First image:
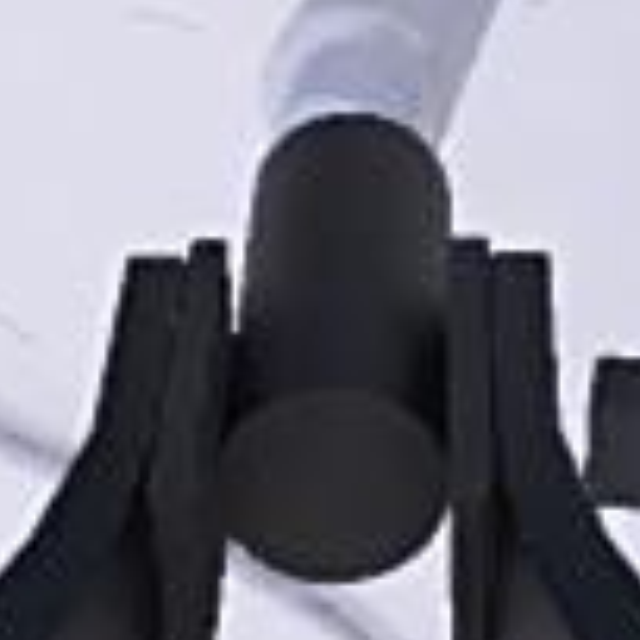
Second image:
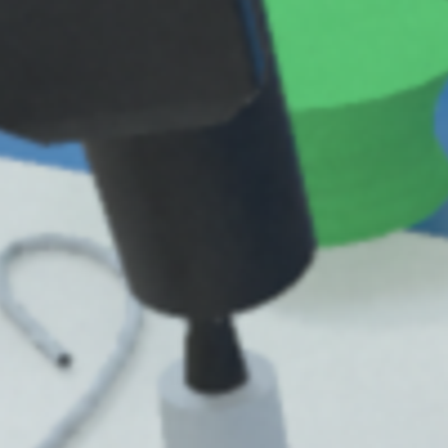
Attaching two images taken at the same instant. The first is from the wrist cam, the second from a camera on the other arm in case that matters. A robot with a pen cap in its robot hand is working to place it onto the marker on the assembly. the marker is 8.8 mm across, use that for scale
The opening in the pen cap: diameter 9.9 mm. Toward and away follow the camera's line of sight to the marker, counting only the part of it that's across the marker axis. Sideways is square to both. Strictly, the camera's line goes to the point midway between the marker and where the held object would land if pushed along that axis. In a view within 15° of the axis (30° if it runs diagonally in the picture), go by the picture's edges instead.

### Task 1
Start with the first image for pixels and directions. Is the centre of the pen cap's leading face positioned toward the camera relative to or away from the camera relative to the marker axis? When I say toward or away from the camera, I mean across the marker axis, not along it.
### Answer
Toward

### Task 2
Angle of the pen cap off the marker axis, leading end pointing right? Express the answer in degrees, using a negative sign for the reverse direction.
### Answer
-10

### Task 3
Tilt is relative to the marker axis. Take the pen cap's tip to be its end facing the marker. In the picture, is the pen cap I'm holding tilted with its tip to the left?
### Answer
Yes

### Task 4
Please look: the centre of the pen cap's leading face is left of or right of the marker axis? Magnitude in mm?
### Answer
Right, 2.6 mm

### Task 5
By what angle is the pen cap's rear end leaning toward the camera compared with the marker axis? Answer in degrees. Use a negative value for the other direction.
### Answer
-1

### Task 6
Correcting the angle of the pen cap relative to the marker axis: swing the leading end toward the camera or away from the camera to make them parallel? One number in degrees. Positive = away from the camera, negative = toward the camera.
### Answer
1

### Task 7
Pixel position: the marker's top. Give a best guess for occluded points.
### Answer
[306, 192]

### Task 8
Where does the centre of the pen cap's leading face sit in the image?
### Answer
[352, 196]

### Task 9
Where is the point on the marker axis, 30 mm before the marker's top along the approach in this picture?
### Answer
[188, 423]

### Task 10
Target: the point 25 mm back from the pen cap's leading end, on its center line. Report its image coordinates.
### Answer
[336, 433]

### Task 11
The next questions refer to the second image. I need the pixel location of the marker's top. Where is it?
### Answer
[206, 295]

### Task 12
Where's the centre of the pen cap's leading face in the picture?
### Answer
[222, 261]

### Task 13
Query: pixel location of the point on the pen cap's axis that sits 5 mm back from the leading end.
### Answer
[203, 193]

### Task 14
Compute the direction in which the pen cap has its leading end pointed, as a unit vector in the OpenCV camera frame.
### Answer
[0.14, 0.69, 0.71]

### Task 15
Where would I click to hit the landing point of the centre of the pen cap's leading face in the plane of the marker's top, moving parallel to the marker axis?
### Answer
[229, 323]

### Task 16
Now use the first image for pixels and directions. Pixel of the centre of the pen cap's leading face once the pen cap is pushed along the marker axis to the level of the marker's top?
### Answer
[365, 168]
